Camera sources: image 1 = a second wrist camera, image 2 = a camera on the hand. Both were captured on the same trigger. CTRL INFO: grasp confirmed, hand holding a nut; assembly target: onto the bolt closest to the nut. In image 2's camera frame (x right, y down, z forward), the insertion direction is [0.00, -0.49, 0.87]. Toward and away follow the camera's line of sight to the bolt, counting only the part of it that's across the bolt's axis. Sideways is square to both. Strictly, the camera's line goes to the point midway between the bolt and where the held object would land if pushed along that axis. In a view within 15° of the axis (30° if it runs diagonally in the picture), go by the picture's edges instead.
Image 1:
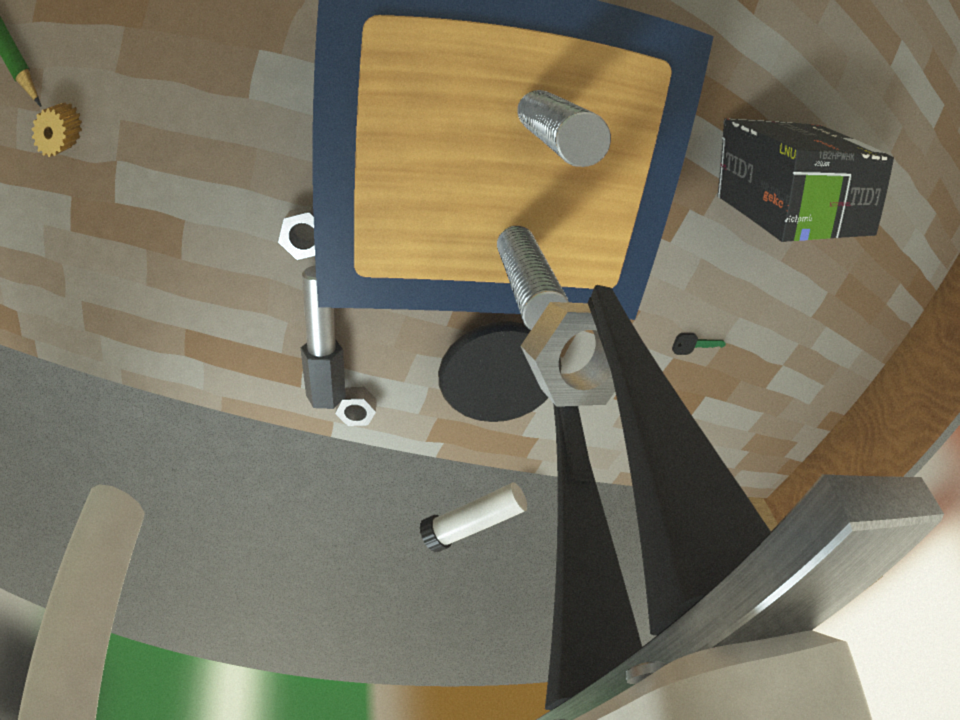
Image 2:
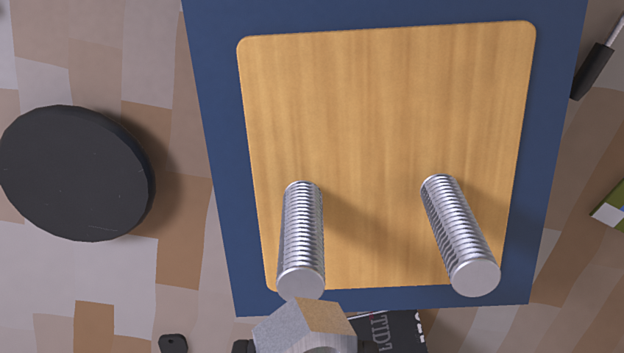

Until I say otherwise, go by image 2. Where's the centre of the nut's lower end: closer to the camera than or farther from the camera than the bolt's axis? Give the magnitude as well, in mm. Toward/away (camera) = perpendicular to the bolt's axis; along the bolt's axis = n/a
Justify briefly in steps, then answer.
Image 2: leading end at (297, 332), bolt at (300, 287)
Image 1: leading end at (569, 346), bolt at (547, 313)
Let g be the gap along the axis, d the offset away from image 2's camera, and s the offset to the right in image 2
s ≈ -0.7 mm
In image 2 it looks 12.9 mm out along the axis: 0.66 g + 0.75 d = 12.9
In image 1 it looks 2.1 mm across the axis (right is positive): 0.81 d + 0.59 s = 2.1
Solving: g = 16.0 mm, d = 3.1 mm
Answer: farther, 3.1 mm

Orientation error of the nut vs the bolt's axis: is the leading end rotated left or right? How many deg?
left, 20°

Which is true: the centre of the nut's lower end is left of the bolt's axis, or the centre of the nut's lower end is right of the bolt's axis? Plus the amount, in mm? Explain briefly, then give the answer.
Leading end at (297, 332), bolt at (300, 287)
Gap along the axis ≈ 16.0 mm
Pushed straight on, it lands at (298, 294)
Its miss has a component of 2.1 px left
Scale that way ≈ 3.18 px/mm
Offset = 2.1 / 3.18 = 0.7 mm
Answer: left, 0.7 mm
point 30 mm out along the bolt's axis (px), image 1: (573, 374)
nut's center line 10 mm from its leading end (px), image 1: (582, 356)
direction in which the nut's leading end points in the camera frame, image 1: [-0.20, -0.29, 0.93]
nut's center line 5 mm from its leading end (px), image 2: (302, 345)
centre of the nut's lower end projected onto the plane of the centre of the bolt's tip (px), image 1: (555, 316)
